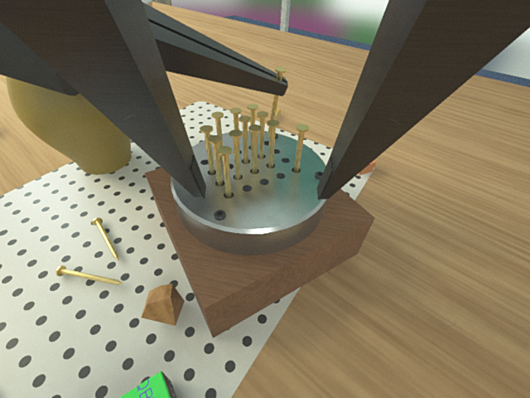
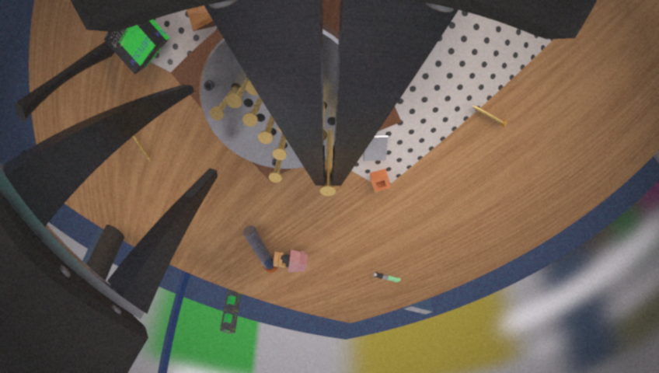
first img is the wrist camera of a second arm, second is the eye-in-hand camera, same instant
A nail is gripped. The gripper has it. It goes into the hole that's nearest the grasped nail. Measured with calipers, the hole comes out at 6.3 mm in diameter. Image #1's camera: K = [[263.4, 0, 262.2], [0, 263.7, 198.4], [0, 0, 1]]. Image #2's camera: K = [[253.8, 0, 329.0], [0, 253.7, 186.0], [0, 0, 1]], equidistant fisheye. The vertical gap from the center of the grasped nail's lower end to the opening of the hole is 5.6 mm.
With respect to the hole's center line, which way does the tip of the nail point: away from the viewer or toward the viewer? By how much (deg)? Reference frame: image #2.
toward, 6°
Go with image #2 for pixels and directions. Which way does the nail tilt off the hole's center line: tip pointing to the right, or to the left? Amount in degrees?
right, 1°
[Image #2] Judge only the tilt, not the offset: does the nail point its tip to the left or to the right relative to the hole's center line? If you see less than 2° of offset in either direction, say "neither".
neither
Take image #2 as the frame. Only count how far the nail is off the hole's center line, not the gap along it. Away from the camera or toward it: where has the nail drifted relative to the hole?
Away from it
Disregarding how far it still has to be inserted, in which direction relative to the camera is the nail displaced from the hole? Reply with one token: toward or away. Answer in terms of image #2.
away
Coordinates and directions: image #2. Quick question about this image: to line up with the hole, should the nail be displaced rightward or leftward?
It should be displaced rightward.
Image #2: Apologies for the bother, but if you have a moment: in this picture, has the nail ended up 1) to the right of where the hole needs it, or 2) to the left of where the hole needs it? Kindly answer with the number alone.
2
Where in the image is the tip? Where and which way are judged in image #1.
[269, 137]
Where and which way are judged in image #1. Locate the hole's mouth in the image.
[267, 143]
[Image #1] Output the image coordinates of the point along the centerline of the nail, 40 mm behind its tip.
[278, 83]
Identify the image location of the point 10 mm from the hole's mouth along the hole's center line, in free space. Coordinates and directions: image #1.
[267, 131]
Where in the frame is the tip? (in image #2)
[330, 127]
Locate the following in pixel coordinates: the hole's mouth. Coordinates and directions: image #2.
[332, 121]
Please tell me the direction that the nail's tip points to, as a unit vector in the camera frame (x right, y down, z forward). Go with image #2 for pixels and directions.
[0.03, -0.78, 0.63]
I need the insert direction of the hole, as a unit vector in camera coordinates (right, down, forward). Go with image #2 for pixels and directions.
[0.01, -0.71, 0.70]
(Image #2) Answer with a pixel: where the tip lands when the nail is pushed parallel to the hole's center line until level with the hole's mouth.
[330, 122]
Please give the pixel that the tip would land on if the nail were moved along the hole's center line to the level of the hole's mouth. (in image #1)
[268, 143]
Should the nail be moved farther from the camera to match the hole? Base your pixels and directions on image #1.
Yes
